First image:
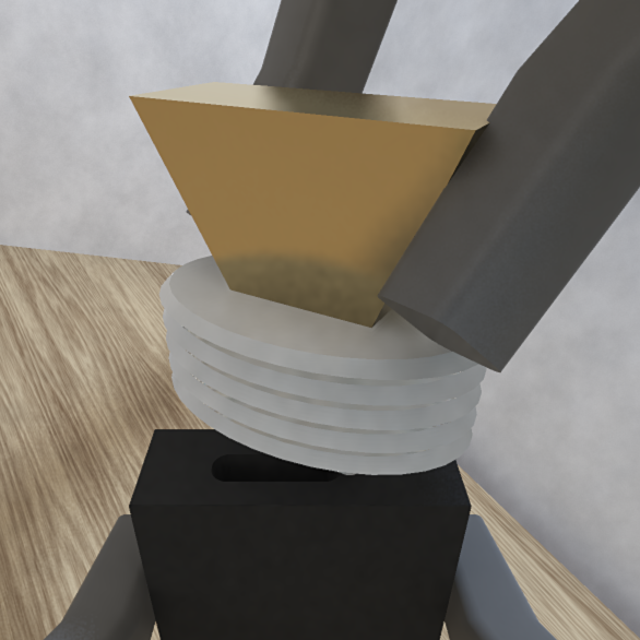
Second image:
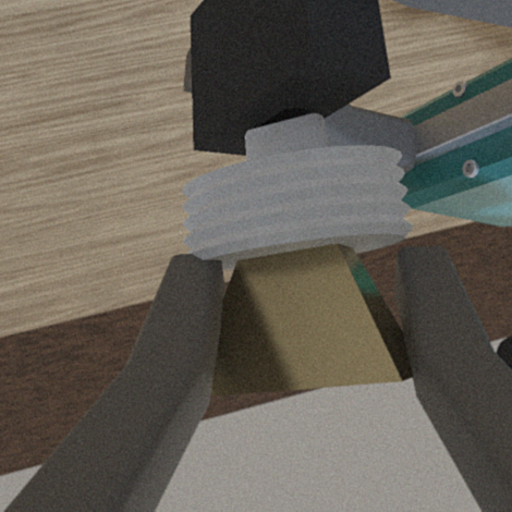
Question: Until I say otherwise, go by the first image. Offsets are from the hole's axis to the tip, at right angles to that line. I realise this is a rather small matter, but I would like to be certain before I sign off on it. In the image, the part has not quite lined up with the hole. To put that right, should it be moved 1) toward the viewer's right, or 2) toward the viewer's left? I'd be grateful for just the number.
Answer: 2

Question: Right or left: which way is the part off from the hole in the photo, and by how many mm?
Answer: Right, 4.8 mm

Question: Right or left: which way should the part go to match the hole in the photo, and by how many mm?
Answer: Left, 4.8 mm

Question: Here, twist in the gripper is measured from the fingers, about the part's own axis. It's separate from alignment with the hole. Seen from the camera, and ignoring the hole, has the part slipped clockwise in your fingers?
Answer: No

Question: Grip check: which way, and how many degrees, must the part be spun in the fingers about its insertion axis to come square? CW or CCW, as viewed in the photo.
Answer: CW 25°

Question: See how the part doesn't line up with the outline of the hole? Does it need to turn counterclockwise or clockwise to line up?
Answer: counterclockwise

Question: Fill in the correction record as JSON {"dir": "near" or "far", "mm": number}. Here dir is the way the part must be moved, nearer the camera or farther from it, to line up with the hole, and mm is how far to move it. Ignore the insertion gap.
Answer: {"dir": "near", "mm": 1.2}
